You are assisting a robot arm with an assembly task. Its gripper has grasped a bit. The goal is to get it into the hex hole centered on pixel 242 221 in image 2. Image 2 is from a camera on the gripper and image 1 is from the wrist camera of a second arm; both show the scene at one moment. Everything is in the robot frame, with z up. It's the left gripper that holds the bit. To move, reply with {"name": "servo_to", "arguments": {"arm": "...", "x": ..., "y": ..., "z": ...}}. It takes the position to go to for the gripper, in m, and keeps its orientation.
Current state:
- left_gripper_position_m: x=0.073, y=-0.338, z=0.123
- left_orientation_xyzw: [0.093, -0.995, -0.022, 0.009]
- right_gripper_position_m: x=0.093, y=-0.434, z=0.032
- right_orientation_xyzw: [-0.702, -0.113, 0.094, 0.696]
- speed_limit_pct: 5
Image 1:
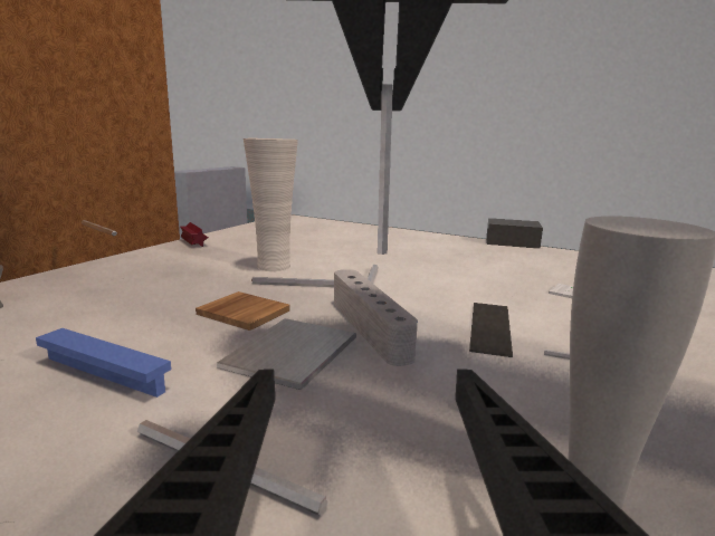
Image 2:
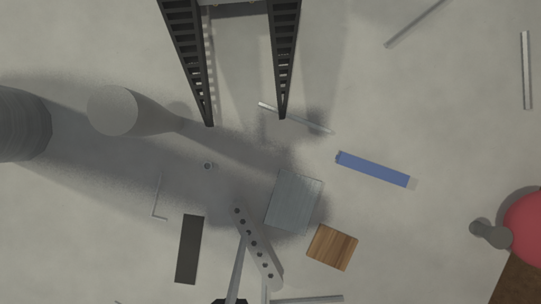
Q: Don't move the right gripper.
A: {"name": "servo_to", "arguments": {"arm": "right", "x": 0.093, "y": -0.434, "z": 0.032}}
